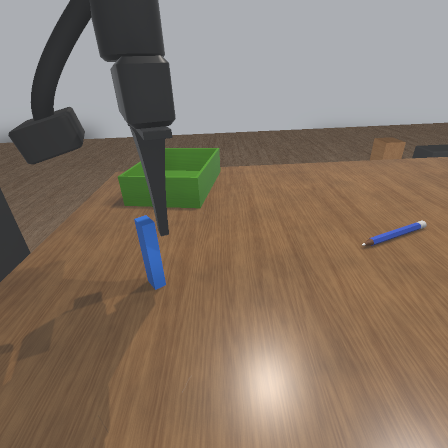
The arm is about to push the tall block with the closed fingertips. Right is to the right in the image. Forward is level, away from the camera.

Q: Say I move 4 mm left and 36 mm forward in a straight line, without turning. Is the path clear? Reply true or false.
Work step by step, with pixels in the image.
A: Path of the gripper's tip: [163, 233] to [166, 217]
Height above the table: 64 mm to 64 mm
Nothing is in the way.
Answer: true
